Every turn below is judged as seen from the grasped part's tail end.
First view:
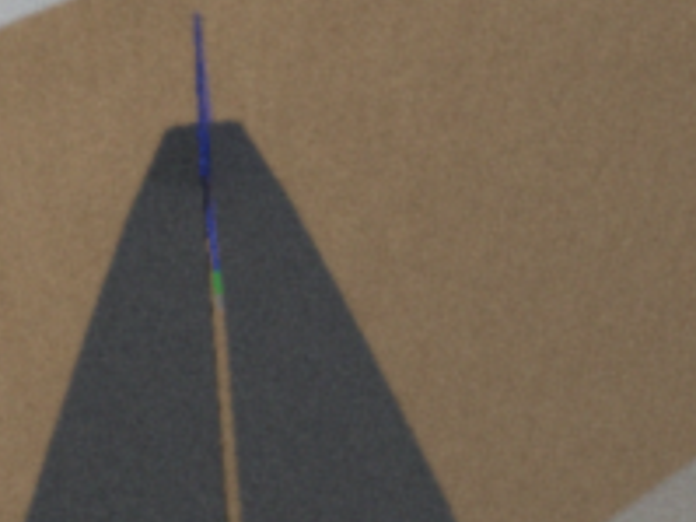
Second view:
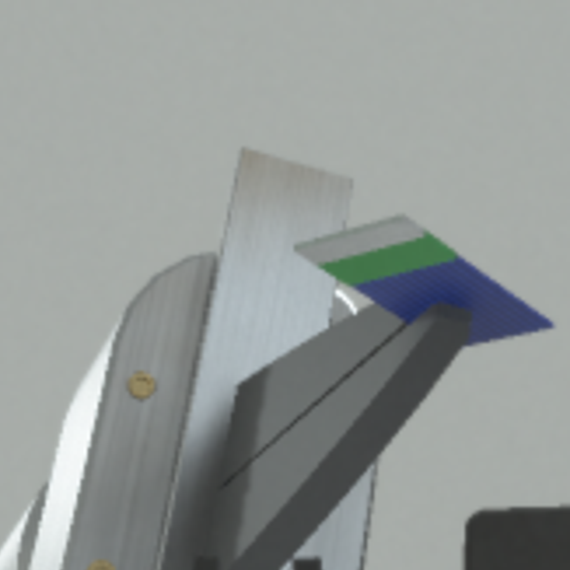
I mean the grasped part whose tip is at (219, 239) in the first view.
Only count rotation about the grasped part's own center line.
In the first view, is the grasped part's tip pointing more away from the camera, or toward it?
Away
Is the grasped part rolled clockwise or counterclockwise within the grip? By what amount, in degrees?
3 degrees clockwise
